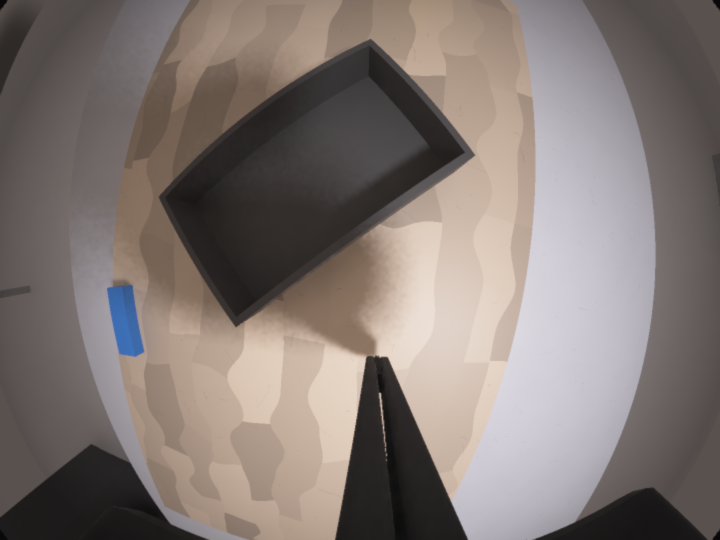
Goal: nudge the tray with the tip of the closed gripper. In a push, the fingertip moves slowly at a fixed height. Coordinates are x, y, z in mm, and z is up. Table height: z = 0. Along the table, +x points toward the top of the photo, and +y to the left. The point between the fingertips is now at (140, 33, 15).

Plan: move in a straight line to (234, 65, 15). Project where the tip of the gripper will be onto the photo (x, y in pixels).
(319, 196)

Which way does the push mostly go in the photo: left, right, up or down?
up

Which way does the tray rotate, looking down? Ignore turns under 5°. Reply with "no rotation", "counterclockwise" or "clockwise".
no rotation

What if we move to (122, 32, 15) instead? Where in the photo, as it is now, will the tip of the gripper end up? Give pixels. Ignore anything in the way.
(378, 391)
